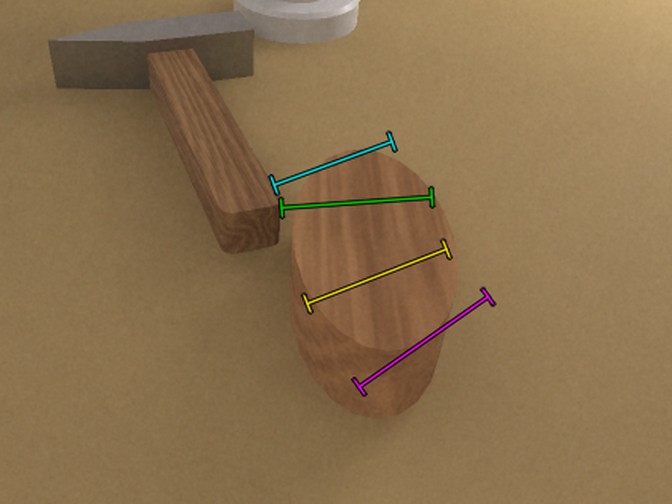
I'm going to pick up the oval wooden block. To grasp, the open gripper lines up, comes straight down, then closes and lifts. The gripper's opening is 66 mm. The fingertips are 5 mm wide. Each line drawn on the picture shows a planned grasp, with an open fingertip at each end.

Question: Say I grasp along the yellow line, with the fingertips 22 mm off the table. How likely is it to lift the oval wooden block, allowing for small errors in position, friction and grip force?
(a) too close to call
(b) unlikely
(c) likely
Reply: b
